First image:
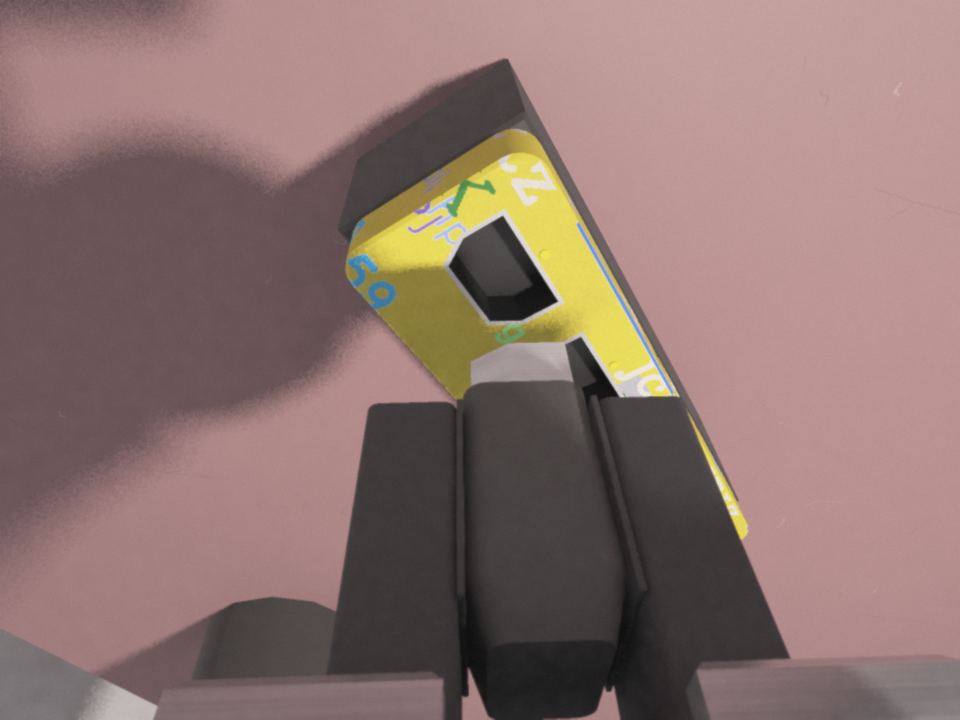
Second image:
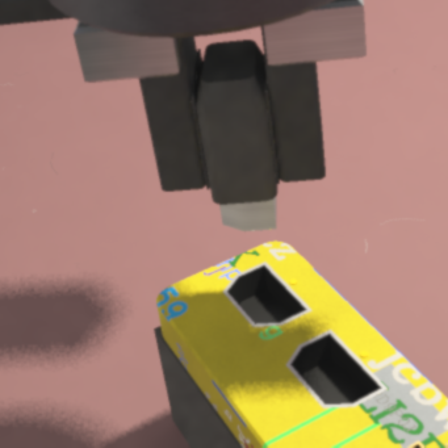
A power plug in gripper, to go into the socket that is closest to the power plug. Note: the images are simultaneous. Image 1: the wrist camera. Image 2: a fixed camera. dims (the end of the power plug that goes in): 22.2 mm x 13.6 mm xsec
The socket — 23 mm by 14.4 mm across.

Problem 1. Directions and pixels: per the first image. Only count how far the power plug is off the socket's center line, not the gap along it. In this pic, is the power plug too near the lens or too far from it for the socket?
Too far
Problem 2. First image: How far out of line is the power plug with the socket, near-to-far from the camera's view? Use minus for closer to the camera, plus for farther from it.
+1.3 mm
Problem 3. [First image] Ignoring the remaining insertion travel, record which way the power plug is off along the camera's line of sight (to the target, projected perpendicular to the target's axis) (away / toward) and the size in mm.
Away, 1.3 mm
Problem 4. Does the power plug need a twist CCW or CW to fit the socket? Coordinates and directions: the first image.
It needs a 31° twist CCW.
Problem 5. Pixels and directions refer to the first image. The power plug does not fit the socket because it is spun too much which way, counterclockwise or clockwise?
clockwise
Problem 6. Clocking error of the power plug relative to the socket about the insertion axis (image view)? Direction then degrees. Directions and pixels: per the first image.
CW 31 deg
